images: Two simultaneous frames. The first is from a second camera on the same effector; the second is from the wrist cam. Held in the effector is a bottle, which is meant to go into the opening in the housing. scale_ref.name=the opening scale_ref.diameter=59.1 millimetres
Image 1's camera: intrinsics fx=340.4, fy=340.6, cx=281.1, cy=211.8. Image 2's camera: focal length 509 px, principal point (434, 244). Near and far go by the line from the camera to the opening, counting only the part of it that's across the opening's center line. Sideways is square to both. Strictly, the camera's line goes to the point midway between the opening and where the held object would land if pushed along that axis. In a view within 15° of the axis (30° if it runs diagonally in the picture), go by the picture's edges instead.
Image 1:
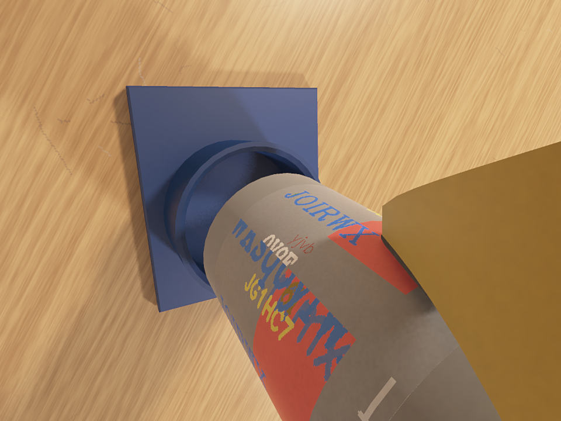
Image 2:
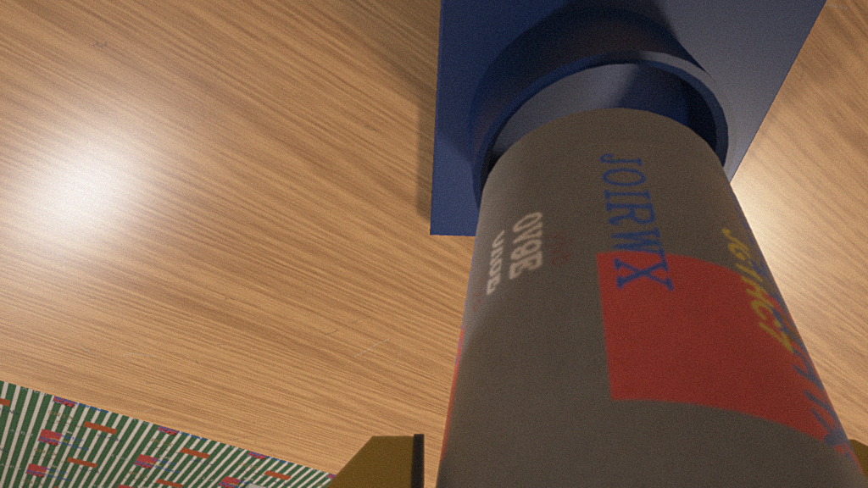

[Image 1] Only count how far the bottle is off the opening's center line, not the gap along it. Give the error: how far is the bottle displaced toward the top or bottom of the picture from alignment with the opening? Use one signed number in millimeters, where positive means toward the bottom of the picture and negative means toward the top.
+4 mm
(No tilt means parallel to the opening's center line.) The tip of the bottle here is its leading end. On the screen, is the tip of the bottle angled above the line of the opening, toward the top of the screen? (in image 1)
Yes
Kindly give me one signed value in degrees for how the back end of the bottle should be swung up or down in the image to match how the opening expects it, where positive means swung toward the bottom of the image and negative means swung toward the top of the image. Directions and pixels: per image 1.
-9°
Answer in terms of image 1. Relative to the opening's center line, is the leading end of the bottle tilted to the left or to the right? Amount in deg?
0 degrees
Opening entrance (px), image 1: (258, 224)
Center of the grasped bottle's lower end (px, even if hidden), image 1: (275, 243)
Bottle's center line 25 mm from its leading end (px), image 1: (309, 277)
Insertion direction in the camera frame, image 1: [-0.45, -0.20, 0.87]
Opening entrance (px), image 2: (600, 176)
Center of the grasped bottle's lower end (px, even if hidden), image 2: (596, 210)
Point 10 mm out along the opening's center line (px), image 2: (609, 199)
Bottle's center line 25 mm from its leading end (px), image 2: (605, 284)
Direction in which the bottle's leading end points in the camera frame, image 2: [0.16, -0.66, 0.73]
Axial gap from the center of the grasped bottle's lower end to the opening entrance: 14 mm
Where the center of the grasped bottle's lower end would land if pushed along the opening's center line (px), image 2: (583, 177)
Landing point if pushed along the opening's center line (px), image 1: (260, 233)
